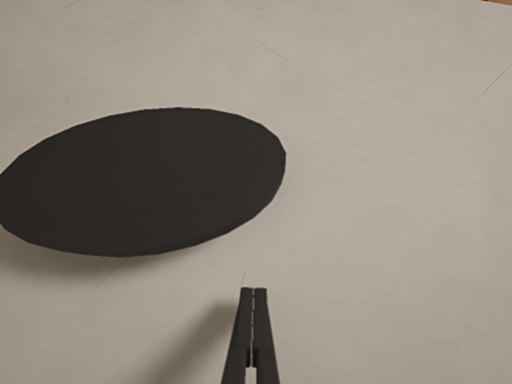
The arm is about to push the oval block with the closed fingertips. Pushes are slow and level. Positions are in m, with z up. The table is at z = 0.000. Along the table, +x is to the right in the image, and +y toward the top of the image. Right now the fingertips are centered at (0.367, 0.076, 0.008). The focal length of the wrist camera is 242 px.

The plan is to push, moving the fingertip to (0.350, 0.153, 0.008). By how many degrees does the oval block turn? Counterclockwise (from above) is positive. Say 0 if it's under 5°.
29

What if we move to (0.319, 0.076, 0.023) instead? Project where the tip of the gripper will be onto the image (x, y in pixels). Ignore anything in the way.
(142, 297)
